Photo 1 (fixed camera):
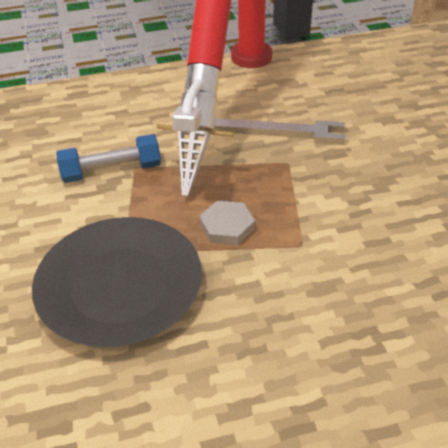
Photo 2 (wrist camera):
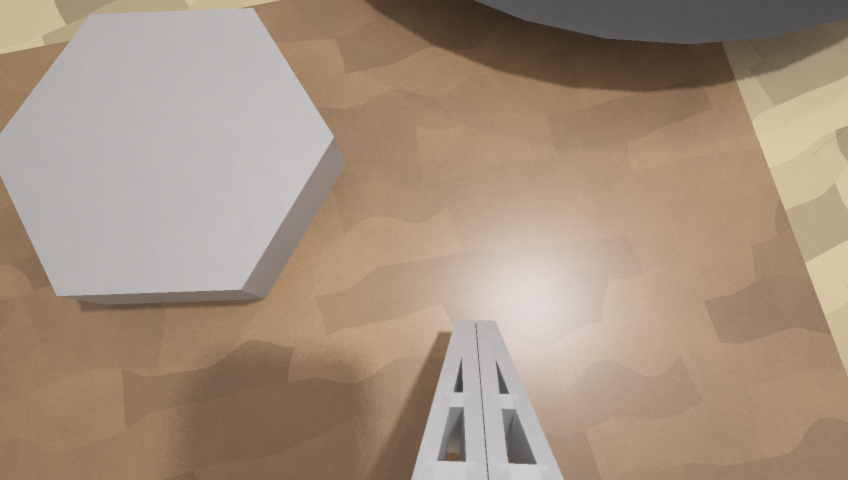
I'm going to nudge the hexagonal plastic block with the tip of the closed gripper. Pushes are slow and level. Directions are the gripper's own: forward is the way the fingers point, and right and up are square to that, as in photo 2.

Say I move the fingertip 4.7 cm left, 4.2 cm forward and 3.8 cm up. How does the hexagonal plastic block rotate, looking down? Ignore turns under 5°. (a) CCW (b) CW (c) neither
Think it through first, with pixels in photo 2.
The push goes from [473, 336] to [296, 108].
In photo 2, it goes mostly up.
The center of mass is at [178, 157]. Projected to the push's height, it's at [171, 151].
The push's line passes right of the center of mass.
Pushing up, right of the center of mass, turns it counterclockwise.
Answer: a
